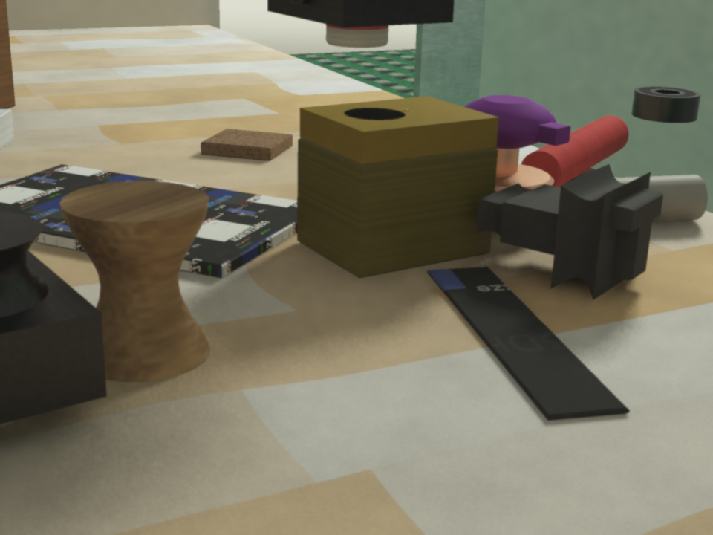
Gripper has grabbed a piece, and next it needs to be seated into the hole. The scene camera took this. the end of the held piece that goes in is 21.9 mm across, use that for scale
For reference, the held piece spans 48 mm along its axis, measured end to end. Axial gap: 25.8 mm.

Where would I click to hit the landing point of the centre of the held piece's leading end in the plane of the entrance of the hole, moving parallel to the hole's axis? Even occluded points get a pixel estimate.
[355, 116]
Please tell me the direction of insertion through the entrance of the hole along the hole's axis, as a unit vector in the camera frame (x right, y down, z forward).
[-0.03, 0.94, 0.34]
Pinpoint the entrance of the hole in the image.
[374, 113]
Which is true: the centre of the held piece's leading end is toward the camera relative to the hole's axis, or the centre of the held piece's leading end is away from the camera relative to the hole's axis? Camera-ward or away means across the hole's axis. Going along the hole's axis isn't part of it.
toward
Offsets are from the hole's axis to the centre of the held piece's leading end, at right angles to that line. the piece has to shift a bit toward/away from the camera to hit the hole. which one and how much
away, 5.9 mm
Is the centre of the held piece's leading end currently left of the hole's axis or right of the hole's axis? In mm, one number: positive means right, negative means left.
-7.1
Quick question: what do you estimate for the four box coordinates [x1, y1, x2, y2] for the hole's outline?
[344, 107, 405, 120]
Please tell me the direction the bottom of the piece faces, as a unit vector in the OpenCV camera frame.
[-0.02, 0.94, 0.34]
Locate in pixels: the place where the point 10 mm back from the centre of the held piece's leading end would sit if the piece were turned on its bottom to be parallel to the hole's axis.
[357, 14]
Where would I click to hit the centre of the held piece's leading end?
[357, 43]
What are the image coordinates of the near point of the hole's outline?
[374, 120]
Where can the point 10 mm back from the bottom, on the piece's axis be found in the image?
[357, 14]
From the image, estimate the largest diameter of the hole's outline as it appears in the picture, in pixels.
62
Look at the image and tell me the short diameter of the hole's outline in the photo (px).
12
